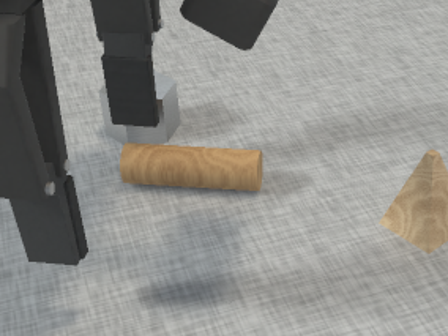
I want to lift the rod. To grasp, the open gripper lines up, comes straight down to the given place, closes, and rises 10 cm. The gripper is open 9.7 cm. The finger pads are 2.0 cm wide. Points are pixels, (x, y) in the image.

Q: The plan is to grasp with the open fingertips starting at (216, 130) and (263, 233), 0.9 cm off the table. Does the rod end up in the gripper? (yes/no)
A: yes
